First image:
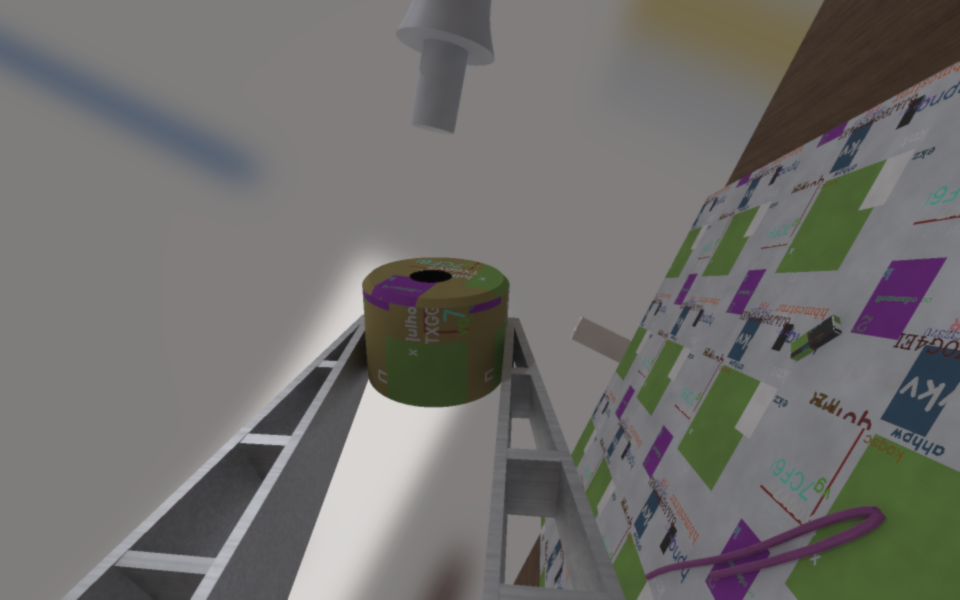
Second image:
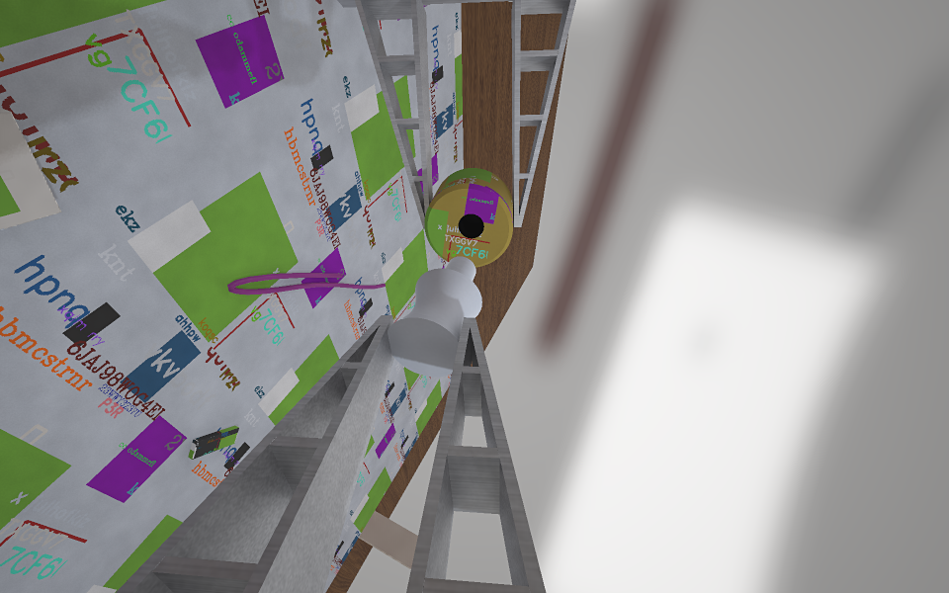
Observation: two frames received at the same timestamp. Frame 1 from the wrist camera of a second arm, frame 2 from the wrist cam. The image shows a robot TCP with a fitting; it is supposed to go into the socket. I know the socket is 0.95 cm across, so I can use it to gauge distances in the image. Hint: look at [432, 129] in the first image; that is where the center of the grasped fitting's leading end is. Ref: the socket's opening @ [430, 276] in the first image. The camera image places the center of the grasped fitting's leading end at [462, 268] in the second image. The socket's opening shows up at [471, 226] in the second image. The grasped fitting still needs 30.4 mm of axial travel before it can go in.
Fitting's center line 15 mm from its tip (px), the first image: [446, 48]
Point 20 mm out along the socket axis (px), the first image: [430, 183]
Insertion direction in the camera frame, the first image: [-0.03, 0.94, 0.35]
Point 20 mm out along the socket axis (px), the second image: [465, 248]
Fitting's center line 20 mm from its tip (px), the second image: [442, 308]
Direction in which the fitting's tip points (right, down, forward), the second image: [0.23, -0.59, 0.77]
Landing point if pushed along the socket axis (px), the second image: [471, 231]
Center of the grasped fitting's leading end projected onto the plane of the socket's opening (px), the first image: [433, 273]
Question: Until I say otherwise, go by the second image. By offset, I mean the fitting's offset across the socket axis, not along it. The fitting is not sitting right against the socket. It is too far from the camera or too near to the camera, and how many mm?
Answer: Too far from the camera, by 2 mm.
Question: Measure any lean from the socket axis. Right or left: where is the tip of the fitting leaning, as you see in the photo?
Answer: right
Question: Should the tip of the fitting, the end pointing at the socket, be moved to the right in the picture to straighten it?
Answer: No
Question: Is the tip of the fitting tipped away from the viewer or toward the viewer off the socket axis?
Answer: Toward
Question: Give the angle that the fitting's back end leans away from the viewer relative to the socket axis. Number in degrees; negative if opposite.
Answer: 9
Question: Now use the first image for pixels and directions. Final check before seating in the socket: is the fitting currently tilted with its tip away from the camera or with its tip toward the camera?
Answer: It is tilted with its tip 5° toward the camera.
